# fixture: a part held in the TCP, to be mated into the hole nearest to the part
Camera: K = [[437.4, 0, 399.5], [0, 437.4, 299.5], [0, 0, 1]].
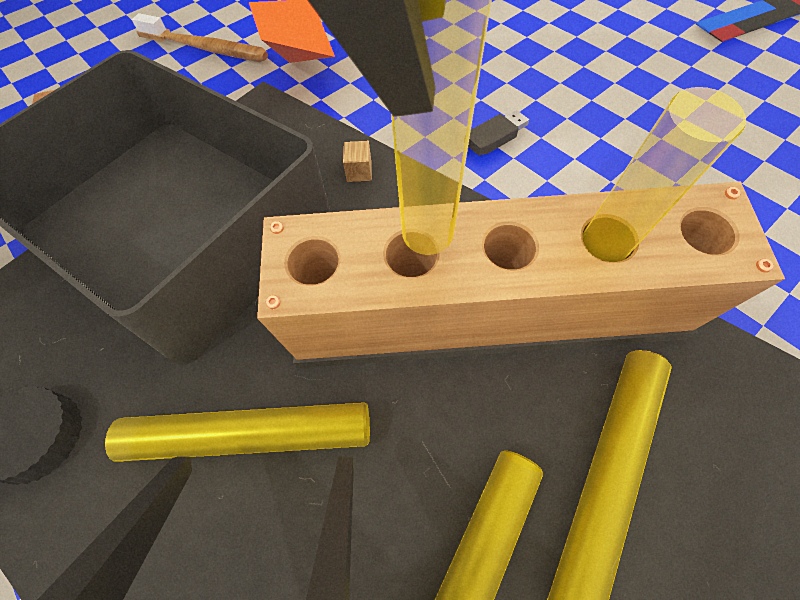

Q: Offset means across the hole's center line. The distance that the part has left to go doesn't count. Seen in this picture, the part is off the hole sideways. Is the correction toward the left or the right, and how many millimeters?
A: Toward the left, 6 mm
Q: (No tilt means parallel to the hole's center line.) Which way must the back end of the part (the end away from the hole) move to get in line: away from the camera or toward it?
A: Away from the camera
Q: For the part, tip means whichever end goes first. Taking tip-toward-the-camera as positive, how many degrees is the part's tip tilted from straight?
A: -5 degrees
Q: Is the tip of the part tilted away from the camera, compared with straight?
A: Yes
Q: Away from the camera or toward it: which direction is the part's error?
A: Away from the camera.
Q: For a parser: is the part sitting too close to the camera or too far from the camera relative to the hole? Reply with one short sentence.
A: It is too far from the camera.
